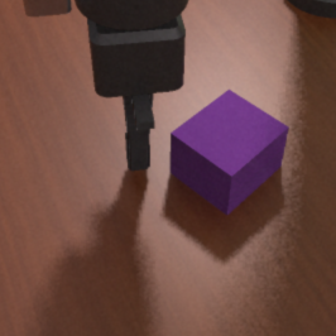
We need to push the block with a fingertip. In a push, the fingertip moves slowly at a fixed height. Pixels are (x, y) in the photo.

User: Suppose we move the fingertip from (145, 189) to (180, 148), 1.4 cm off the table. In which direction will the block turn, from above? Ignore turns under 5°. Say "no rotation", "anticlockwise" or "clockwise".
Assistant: clockwise
